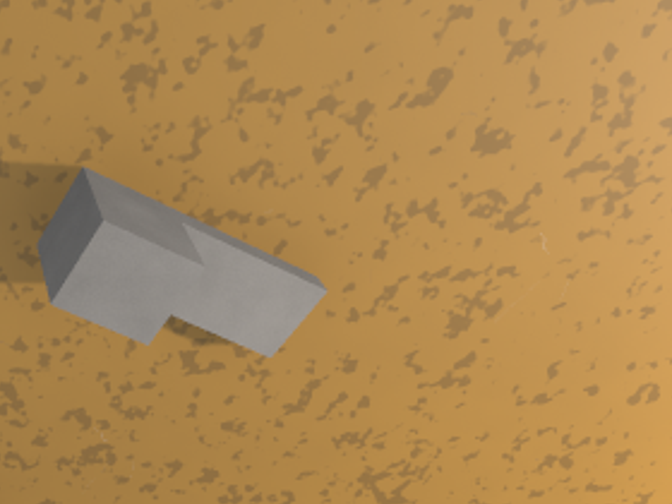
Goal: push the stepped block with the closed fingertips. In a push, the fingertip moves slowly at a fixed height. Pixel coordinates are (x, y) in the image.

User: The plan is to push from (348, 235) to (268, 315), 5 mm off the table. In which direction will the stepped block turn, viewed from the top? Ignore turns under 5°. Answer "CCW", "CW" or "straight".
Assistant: CW
